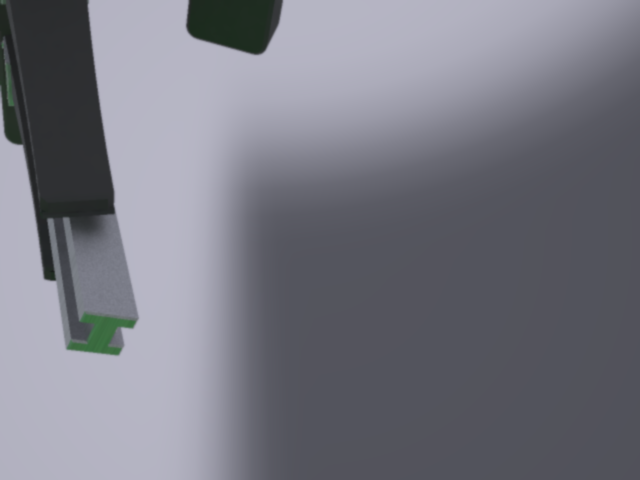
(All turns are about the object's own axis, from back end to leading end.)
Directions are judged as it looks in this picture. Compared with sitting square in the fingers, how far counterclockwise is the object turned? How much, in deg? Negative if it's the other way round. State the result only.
-20

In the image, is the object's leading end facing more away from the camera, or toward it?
Toward

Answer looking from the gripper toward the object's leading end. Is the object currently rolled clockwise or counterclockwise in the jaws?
Counterclockwise
